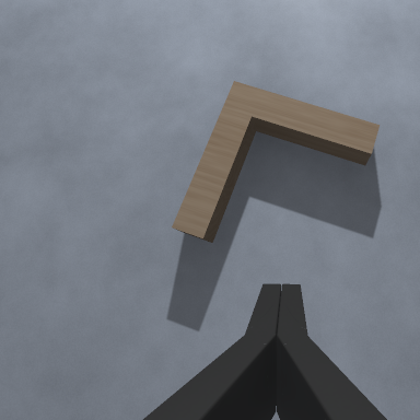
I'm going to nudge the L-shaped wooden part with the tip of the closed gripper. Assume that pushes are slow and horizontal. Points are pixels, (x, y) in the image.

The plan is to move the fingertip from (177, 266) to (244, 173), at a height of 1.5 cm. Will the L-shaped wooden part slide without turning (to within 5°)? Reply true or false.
true
